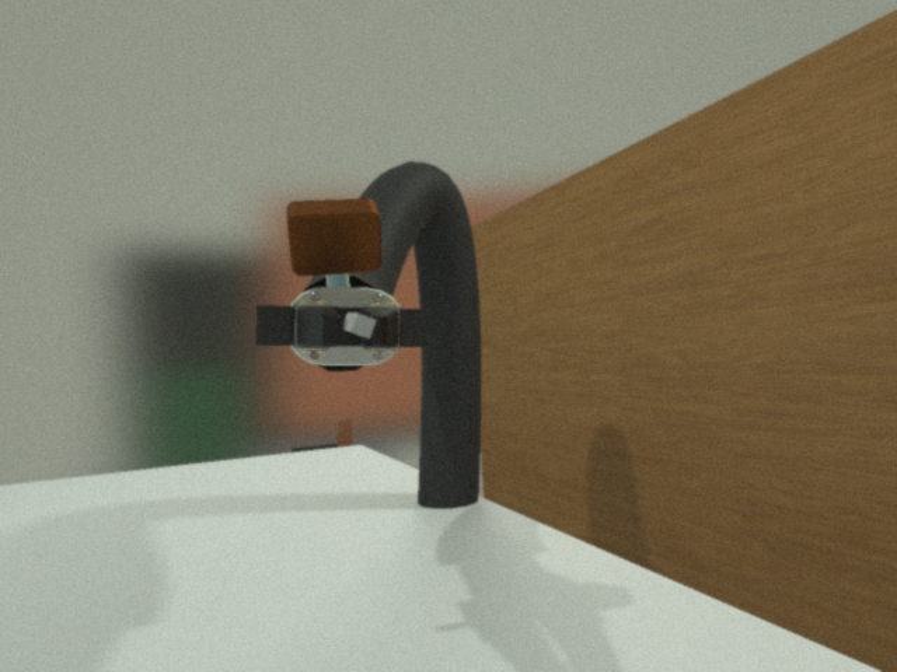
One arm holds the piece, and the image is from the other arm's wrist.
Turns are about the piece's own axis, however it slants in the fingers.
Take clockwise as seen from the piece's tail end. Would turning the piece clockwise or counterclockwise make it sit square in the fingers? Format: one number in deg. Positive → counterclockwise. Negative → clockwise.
-19
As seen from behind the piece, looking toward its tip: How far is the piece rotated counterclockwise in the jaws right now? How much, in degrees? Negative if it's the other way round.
19
